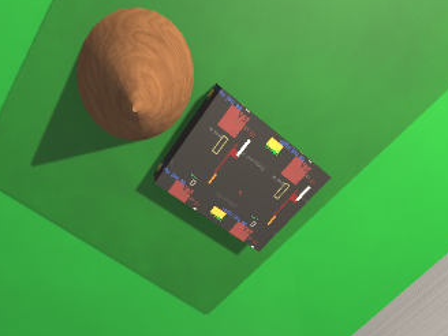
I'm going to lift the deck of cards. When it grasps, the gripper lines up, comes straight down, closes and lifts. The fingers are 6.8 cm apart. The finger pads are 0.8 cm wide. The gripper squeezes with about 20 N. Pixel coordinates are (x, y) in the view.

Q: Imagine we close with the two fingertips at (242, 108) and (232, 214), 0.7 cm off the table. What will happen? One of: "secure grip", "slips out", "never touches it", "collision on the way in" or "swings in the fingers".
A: collision on the way in
